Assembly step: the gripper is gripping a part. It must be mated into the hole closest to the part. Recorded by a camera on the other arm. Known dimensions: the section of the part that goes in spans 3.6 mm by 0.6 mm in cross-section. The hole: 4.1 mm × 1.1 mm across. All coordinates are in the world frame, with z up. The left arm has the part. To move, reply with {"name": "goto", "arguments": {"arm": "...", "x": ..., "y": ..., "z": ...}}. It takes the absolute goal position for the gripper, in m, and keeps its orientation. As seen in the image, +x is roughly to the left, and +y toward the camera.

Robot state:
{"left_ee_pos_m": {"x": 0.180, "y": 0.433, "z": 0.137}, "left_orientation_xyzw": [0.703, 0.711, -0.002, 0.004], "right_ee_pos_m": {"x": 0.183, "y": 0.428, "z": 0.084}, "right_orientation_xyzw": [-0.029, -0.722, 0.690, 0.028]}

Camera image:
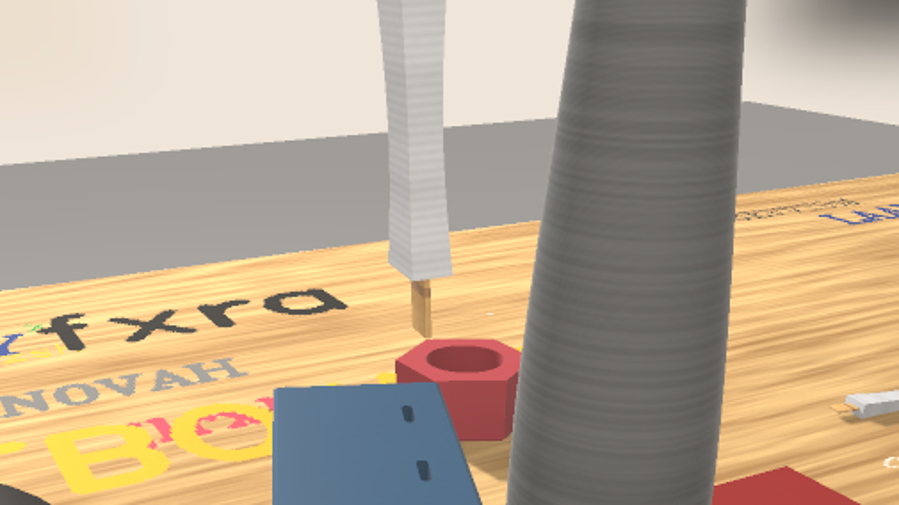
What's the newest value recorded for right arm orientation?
[-0.029, -0.722, 0.690, 0.028]
